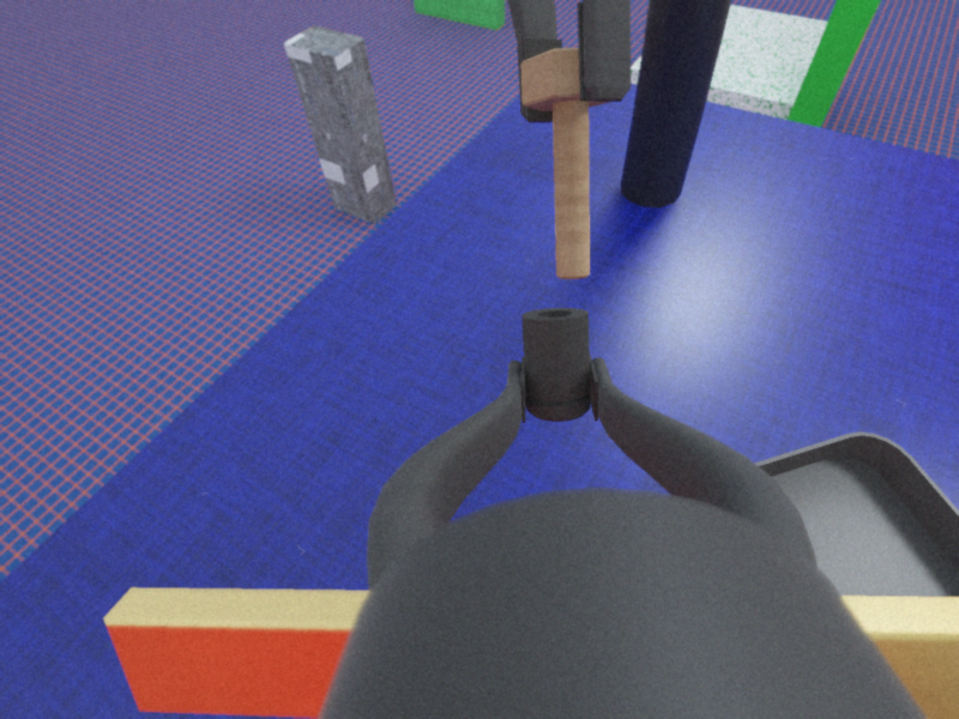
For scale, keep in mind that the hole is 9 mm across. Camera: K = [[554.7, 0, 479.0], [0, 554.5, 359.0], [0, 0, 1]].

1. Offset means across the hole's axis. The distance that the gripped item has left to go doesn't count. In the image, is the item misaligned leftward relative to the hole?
No

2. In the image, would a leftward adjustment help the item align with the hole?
Yes
